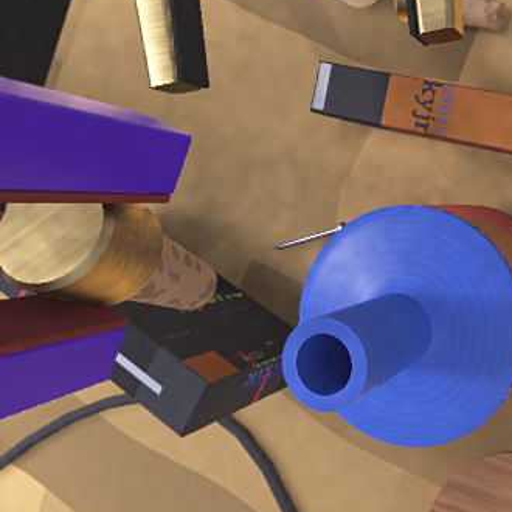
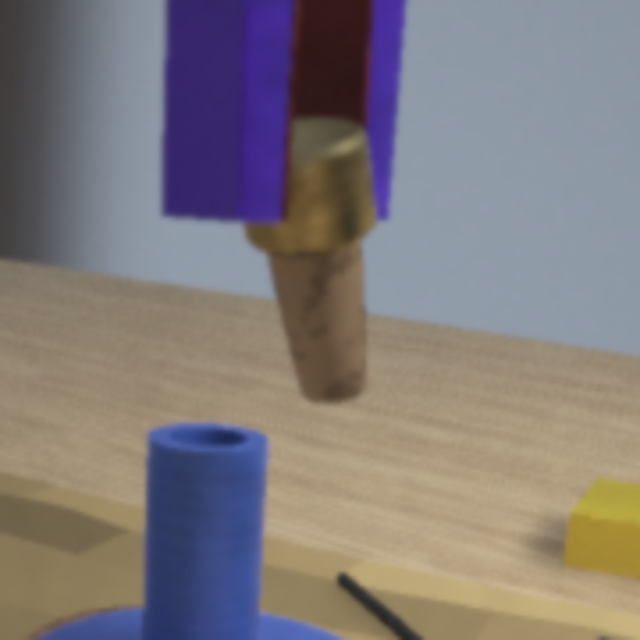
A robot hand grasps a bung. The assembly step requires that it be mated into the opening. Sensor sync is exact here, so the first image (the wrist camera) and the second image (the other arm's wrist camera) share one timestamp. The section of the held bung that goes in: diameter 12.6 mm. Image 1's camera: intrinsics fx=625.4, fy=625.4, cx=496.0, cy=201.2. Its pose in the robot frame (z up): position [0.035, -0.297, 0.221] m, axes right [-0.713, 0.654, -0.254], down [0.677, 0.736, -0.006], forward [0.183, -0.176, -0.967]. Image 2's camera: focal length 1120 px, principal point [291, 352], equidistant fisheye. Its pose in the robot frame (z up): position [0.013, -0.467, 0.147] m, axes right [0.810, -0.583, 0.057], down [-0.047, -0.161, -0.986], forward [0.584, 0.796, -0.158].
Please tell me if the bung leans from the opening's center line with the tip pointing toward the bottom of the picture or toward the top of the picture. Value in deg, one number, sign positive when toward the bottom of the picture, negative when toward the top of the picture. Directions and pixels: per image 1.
16

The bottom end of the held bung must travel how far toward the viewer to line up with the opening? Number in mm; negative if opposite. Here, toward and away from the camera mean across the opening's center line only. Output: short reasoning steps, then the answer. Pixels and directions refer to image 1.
Image 1: tip at [193, 285], opening at [323, 364]
Image 2: tip at [333, 387], opening at [208, 436]
Let g be the gap along the axis, d the offset away from image 1's camera, and s the offset downward in image 1
s ≈ -22.7 mm
In image 1 it looks 16.5 mm out along the axis: 0.54 g + 0.83 d + 0.13 s = 16.5
In image 2 it looks 7.8 mm out along the axis: 0.97 g + 0.03 d + 0.23 s = 7.8
Solving: g = 13.0 mm, d = 15.0 mm
Answer: 15.0

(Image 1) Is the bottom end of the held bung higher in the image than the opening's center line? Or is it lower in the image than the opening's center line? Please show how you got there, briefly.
Tip at [193, 285], opening at [323, 364]
Gap along the axis ≈ 13.1 mm
Pushed straight in, it lands at [236, 277]
Its miss has a component of 108.0 px toward the top of the picture
Scale that way ≈ 4.75 px/mm
Offset = 108.0 / 4.75 = 22.7 mm
Answer: higher

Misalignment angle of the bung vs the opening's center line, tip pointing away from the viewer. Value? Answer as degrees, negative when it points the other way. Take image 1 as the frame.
15
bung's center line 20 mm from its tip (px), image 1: [127, 259]
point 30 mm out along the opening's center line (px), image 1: [226, 410]
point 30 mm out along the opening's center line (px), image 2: [216, 250]
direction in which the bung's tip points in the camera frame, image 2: [0.14, 0.88, 0.46]
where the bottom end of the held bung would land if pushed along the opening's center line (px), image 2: [328, 475]
